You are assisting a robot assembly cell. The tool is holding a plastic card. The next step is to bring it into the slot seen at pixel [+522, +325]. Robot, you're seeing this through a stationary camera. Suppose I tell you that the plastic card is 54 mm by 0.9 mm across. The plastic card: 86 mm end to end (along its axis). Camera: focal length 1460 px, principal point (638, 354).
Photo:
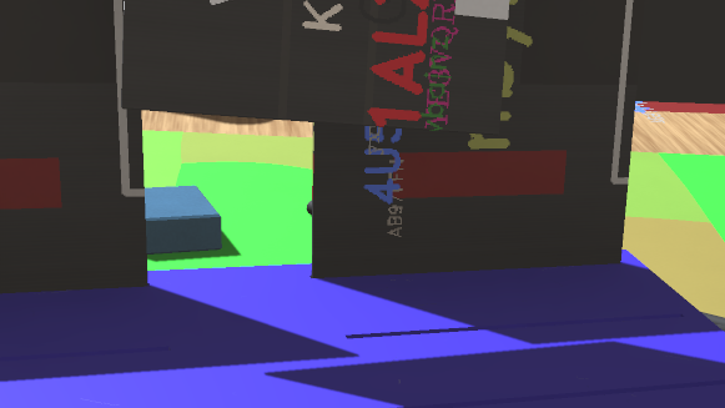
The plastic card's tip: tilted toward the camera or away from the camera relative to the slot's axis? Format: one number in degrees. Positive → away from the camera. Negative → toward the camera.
-10

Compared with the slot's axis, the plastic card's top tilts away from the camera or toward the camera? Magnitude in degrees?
Away, 10°

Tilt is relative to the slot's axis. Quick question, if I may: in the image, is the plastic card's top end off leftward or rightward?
It is off 2° rightward.

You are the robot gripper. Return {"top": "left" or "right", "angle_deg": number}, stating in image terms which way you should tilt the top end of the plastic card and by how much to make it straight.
{"top": "left", "angle_deg": 2}
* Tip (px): (319, 122)
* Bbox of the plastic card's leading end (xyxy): [131, 109, 490, 134]
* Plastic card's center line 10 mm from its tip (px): (323, 51)
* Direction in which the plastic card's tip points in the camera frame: [-0.10, 0.97, 0.20]
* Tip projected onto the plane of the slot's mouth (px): (317, 315)
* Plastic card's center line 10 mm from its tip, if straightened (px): (320, 53)
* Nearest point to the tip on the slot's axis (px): (534, 137)
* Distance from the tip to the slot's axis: 31.0 mm
